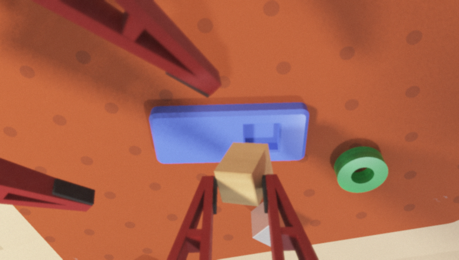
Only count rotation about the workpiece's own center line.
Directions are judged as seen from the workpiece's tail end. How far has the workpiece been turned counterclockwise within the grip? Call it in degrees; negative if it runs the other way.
10.0
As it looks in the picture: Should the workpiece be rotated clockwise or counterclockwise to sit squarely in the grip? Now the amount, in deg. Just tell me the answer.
clockwise, 10.0 deg
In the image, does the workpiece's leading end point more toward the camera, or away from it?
away
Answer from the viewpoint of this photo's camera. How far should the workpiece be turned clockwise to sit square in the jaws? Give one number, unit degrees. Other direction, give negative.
10.0
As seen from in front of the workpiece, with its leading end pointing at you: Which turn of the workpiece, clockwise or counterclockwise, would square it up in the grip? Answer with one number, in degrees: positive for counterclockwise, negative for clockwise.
10.0
